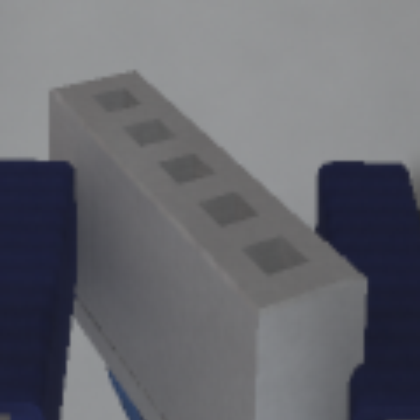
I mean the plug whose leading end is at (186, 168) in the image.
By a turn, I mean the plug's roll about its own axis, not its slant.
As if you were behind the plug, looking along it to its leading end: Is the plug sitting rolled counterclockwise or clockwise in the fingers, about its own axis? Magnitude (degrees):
clockwise, 30°
